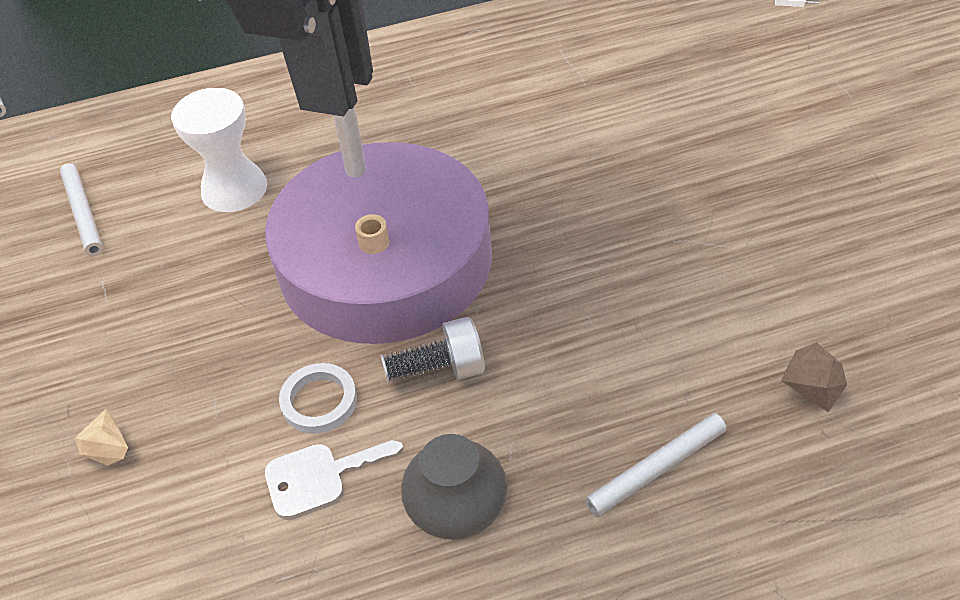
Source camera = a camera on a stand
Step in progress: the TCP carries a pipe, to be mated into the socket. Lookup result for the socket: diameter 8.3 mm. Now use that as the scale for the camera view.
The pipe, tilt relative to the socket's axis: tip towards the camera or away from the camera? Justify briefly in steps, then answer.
Tip at (355, 169)
20 mm back along its center line: (347, 130)
If it were straight, that would be at (347, 128)
The difference has a component of 1.4 px towards the camera
At about 1.81 px/mm, that's 1.4 / 1.81 = 0.8 mm
Its top leans asin(0.8 / 20) = 2° that way, so its tip points away from the camera
Final answer: away
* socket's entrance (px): (370, 225)
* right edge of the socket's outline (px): (380, 223)
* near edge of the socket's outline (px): (372, 232)
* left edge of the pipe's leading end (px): (345, 171)
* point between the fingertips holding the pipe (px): (337, 89)
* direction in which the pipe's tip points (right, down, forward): [0.04, 0.61, 0.79]
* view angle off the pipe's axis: 46 degrees
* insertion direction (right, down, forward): [0.06, 0.64, 0.77]
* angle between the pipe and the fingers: 4 degrees
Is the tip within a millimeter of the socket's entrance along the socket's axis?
no
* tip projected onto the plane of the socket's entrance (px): (368, 227)
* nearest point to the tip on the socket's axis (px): (358, 168)
